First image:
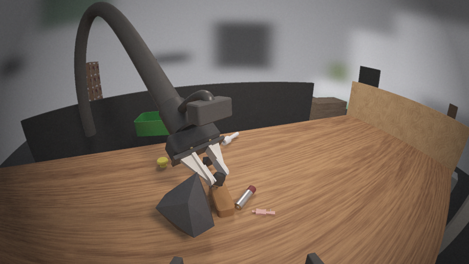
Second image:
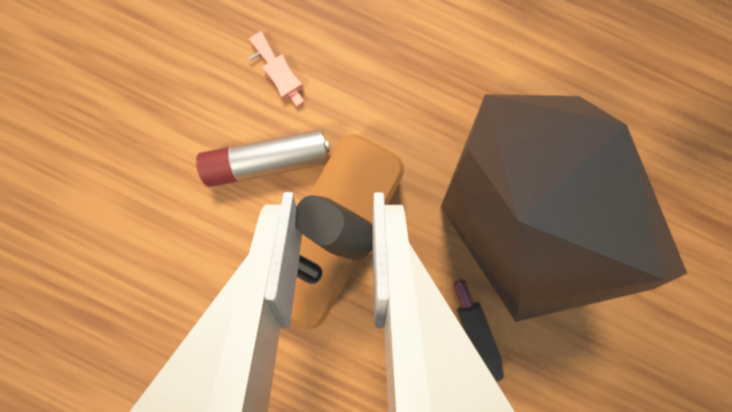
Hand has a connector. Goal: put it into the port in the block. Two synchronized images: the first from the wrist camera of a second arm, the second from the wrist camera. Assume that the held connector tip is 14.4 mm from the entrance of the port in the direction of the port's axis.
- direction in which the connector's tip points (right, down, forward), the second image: [0.42, 0.27, 0.87]
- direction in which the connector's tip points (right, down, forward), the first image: [-0.45, 0.87, 0.21]
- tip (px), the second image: [362, 239]

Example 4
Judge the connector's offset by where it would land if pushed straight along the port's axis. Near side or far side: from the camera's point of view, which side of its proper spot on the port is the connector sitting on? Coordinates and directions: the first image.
Near side

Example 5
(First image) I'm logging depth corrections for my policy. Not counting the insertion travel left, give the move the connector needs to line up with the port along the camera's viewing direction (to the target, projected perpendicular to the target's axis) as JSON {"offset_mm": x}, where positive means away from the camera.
{"offset_mm": 22}
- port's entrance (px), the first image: [218, 185]
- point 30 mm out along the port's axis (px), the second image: [286, 282]

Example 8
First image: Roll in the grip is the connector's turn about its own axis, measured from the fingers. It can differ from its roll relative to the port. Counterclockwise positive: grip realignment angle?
+33°

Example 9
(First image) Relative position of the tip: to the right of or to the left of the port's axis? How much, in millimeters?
9 mm left

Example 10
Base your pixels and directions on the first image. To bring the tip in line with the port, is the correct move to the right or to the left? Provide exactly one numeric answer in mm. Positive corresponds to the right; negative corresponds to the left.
9
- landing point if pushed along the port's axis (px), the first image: [213, 194]
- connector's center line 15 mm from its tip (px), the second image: [340, 229]
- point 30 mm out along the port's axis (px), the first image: [218, 171]

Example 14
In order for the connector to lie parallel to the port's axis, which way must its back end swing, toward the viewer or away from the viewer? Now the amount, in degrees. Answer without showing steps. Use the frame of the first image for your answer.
7° toward

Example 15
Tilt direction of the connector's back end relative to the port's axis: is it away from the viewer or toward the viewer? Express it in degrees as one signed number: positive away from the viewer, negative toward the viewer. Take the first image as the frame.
7
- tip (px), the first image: [213, 188]
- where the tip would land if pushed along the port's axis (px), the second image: [361, 238]
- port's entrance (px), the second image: [304, 269]

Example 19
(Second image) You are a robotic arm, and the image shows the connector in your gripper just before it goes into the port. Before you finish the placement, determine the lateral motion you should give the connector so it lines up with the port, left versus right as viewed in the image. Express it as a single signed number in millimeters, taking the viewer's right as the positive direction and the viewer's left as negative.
-21 mm

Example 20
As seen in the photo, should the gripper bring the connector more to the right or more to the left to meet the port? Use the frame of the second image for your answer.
It should bring it more to the left.

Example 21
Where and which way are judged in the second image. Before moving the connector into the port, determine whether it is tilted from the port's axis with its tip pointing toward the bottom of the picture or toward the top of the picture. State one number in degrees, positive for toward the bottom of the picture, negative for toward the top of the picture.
12

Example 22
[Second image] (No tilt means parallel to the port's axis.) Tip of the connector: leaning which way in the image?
Right
